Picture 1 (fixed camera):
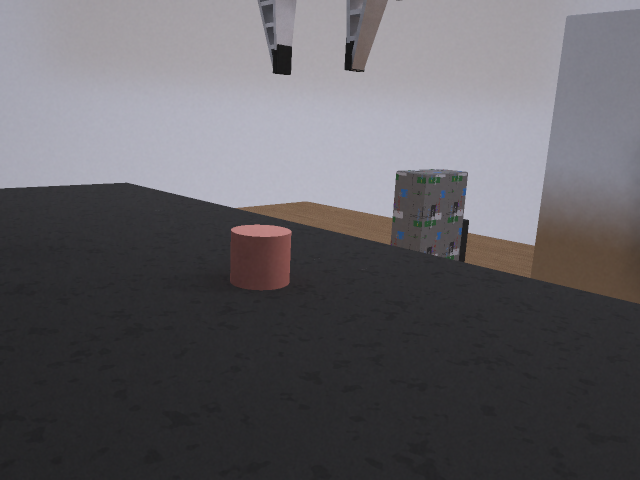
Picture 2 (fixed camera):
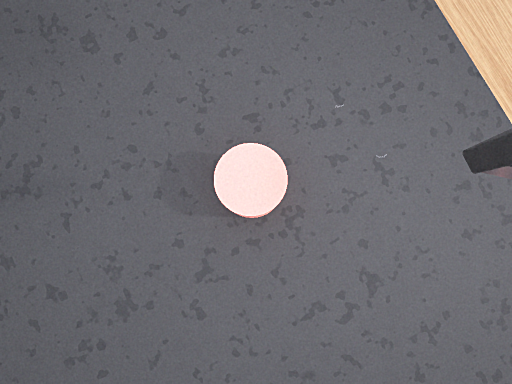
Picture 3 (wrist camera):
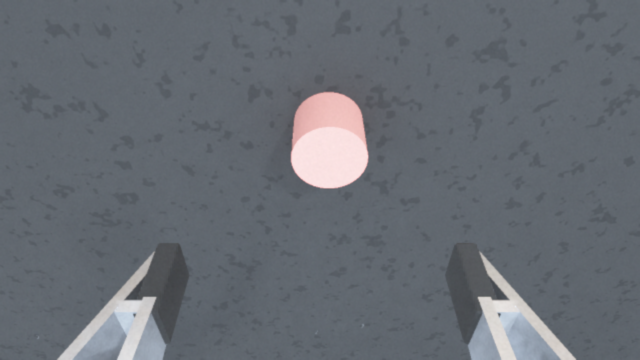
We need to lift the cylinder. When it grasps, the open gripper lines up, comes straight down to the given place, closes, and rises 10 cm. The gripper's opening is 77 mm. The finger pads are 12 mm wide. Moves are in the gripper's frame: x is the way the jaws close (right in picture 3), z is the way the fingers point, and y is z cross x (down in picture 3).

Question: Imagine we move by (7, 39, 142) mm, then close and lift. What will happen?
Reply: It's held firmly, and lifts cleanly.

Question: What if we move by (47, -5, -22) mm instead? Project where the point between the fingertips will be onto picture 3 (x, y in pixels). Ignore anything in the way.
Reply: (509, 316)

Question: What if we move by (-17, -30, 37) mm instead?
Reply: (263, 105)
